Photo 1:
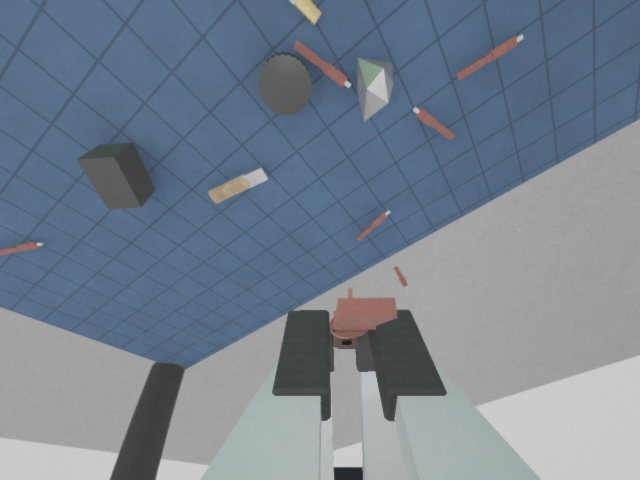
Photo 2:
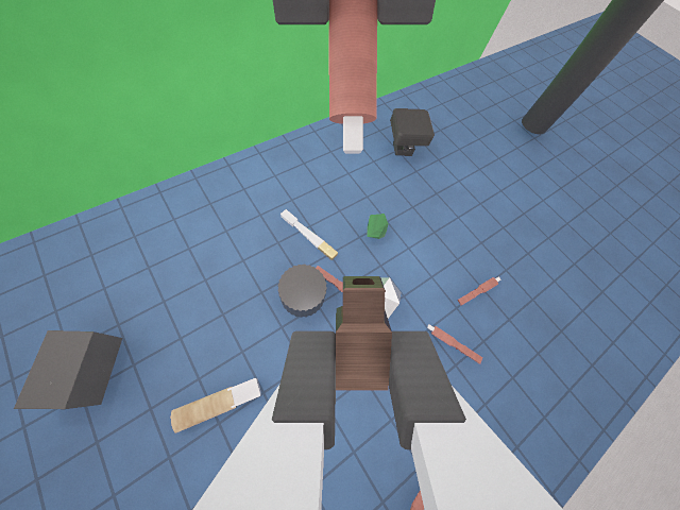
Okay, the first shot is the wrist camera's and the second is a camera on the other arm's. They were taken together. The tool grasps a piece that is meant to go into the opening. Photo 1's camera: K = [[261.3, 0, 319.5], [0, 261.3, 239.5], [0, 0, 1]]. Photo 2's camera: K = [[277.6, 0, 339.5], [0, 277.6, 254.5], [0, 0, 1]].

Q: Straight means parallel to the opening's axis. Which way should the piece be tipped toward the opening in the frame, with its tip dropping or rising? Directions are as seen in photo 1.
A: rising
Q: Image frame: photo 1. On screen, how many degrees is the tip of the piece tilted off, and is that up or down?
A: 13°, down
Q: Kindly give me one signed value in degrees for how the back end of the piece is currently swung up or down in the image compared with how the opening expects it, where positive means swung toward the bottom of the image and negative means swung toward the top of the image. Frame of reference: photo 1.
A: -13°
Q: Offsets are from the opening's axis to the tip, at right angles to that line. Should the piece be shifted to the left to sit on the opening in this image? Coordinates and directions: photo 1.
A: No
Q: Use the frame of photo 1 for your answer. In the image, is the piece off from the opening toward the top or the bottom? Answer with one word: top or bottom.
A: top
